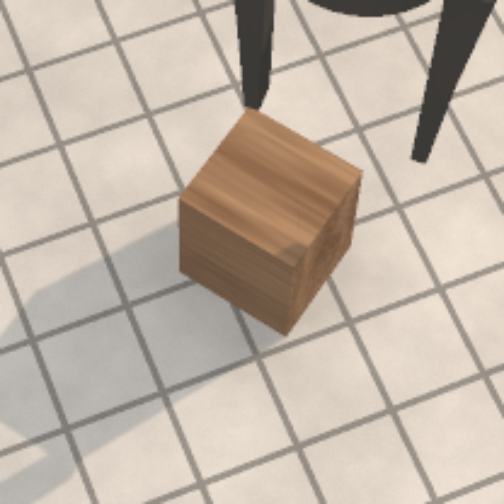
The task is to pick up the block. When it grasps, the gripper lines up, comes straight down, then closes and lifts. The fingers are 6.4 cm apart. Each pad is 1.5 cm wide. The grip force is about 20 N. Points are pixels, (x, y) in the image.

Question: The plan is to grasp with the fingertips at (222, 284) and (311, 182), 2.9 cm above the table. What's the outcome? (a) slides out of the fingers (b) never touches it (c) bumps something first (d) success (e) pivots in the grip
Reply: d
